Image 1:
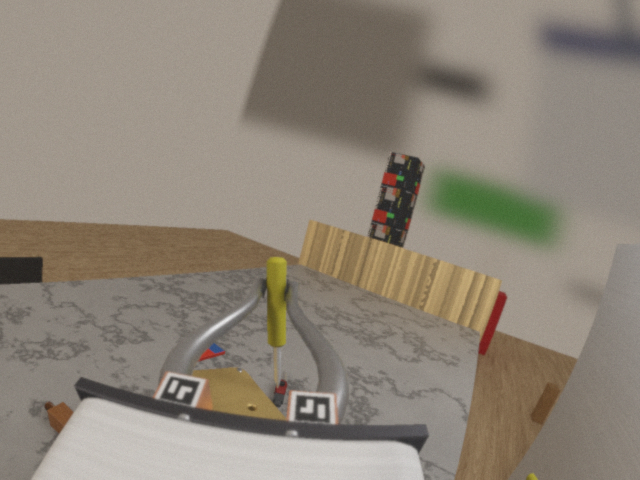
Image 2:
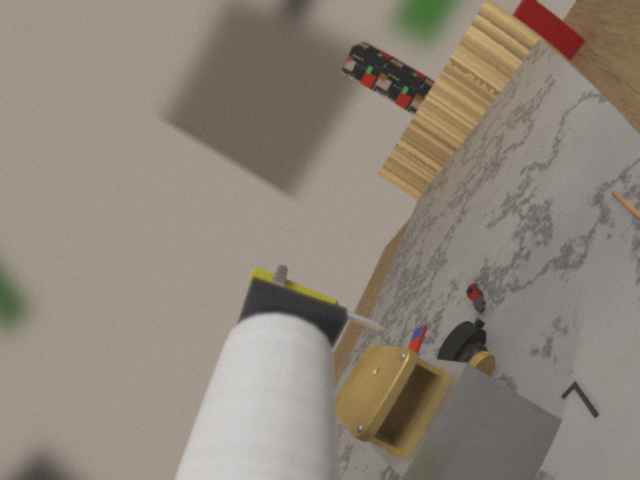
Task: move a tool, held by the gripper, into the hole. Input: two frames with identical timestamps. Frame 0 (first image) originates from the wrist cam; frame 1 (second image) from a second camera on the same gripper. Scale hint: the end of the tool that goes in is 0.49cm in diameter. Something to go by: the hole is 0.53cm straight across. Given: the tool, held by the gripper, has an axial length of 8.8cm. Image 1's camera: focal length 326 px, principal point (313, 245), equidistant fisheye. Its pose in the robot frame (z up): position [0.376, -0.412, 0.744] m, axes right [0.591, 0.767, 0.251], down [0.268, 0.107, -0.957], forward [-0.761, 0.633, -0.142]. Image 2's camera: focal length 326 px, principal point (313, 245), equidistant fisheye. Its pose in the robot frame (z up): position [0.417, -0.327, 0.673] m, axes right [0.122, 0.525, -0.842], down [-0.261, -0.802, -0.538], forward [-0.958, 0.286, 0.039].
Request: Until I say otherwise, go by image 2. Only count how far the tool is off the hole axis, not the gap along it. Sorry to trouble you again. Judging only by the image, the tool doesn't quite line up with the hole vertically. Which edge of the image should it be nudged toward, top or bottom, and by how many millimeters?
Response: Bottom, 22.7 mm
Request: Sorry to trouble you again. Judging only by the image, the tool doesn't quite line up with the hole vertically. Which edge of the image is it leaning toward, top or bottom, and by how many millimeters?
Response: Top, 22.7 mm
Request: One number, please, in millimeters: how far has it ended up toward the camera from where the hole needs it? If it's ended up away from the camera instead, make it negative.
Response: -13.0 mm
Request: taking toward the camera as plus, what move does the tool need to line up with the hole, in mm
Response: +13.0 mm
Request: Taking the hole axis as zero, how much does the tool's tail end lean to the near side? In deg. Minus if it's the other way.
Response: -10
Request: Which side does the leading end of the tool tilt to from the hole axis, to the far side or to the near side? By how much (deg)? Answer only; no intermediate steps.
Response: near side, 10°
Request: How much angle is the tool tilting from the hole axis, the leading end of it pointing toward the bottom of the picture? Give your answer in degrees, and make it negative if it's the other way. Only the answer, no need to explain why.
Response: -10
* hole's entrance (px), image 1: (252, 407)
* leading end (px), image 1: (277, 387)
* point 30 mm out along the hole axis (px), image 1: (260, 368)
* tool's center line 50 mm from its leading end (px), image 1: (276, 318)
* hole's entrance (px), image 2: (376, 370)
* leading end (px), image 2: (385, 329)
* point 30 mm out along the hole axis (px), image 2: (331, 343)
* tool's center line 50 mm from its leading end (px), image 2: (307, 298)
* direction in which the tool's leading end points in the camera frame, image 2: [0.92, 0.36, -0.18]
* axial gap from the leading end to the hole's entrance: 4.5 mm
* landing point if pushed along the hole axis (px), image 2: (391, 333)
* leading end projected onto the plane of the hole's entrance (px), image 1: (276, 392)
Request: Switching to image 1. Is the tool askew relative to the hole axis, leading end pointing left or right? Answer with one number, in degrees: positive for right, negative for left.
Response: 13
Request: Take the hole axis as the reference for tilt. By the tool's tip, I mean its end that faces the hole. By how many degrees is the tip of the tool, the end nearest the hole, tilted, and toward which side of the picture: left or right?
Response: 13° to the right
